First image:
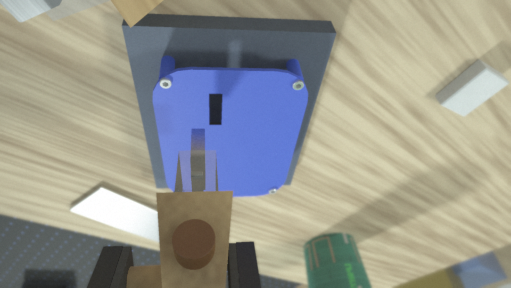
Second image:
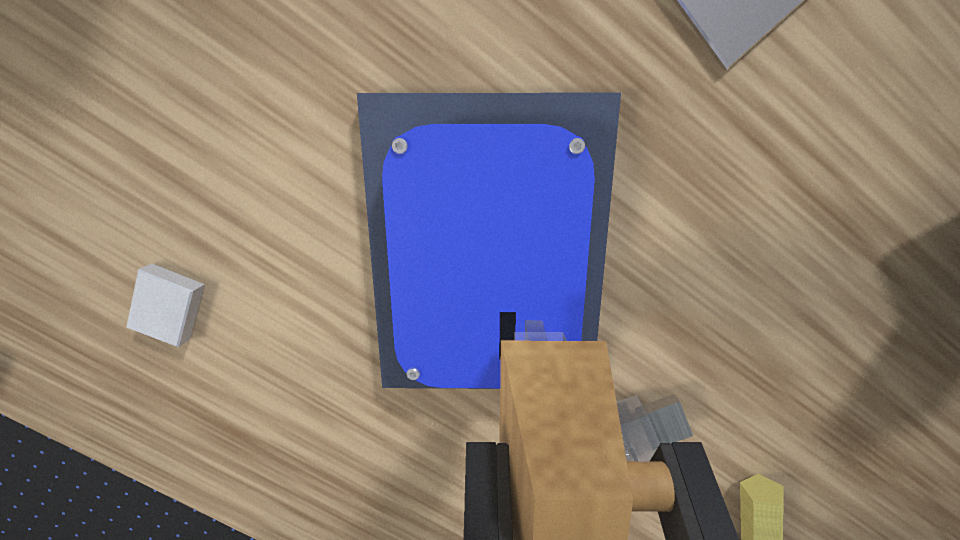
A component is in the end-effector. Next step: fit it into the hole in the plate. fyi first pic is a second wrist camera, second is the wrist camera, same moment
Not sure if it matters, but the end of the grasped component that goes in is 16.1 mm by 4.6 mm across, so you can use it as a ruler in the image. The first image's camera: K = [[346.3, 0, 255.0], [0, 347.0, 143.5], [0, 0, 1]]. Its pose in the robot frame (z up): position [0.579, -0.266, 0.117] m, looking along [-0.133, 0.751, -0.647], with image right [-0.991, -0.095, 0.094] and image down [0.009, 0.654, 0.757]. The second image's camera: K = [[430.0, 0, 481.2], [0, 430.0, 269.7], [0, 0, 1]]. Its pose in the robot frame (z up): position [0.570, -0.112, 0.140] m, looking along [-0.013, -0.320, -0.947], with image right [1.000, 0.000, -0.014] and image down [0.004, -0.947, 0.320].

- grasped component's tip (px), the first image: [198, 143]
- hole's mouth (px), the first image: [215, 110]
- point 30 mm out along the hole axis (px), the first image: [217, 174]
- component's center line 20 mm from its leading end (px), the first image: [198, 189]
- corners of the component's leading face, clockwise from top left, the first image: [191, 128], [204, 128], [205, 156], [193, 156]
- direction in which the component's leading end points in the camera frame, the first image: [-0.09, -0.76, 0.65]
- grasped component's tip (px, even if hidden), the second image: [532, 345]
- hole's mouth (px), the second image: [507, 336]
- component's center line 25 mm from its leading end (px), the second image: [543, 400]
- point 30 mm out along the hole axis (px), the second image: [512, 393]
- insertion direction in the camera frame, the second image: [0.01, -0.32, 0.95]
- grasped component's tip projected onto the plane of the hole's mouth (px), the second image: [528, 324]
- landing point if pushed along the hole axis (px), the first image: [199, 117]

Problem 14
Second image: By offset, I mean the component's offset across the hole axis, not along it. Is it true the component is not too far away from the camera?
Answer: Yes

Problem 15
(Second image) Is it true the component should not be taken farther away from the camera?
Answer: No

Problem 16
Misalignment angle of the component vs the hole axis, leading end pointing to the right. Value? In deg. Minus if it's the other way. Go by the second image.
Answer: 0

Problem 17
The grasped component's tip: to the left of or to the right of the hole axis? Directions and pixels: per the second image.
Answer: right

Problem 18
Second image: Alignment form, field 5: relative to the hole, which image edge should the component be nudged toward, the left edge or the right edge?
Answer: Left edge

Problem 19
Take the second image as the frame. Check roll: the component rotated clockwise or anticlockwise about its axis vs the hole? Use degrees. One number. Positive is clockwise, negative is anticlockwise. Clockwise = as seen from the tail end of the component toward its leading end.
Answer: 0

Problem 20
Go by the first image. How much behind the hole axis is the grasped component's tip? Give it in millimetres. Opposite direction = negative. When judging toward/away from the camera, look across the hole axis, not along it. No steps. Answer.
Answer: 4.0

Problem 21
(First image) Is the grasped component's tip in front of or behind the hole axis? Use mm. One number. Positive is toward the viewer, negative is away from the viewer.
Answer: -4.0
